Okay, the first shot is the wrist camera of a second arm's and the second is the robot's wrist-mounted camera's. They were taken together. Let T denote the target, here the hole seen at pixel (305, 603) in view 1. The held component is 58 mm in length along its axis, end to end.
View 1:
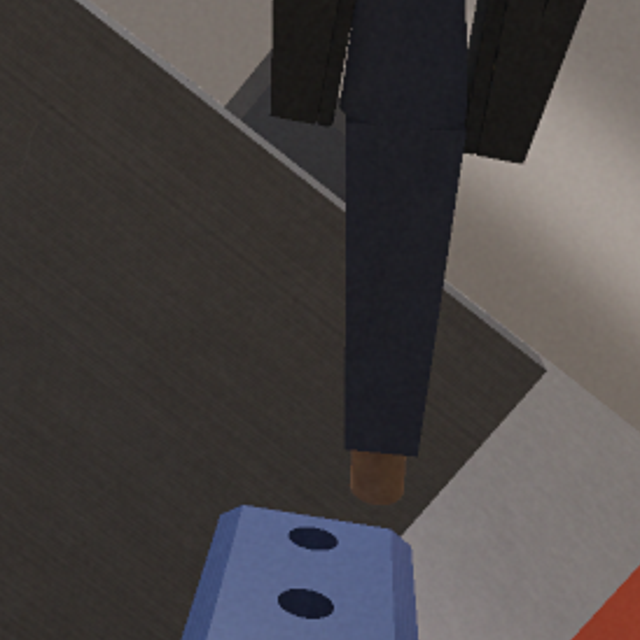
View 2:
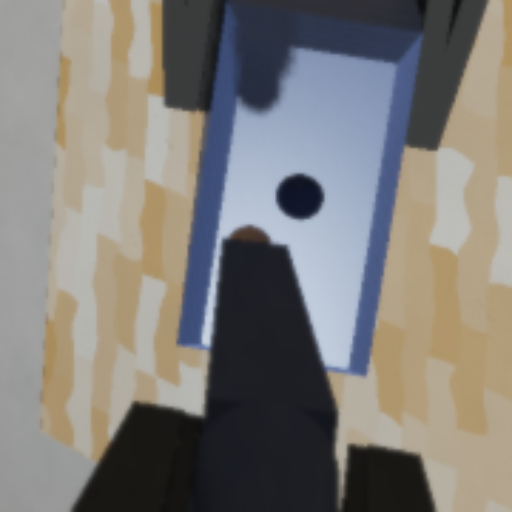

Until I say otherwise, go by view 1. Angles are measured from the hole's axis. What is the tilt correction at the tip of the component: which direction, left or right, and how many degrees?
Left, 2°
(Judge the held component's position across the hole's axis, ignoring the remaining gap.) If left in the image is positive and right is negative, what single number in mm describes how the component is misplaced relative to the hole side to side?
-4.9 mm
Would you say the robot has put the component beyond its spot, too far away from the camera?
No
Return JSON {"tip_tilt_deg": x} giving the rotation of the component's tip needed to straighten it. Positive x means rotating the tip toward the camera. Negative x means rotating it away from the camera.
{"tip_tilt_deg": 10}
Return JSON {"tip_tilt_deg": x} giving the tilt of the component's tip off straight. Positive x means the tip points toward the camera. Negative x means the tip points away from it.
{"tip_tilt_deg": -10}
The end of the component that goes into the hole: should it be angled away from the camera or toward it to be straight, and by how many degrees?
Toward the camera, 10°
